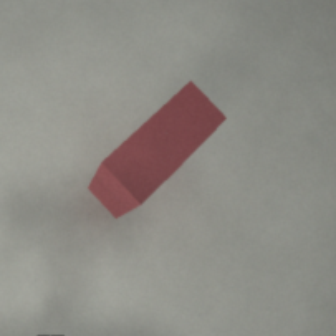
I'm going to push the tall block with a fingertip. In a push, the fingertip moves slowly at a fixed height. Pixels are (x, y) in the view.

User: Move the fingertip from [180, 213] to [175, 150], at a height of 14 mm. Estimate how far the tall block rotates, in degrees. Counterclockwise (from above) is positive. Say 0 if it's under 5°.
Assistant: 18
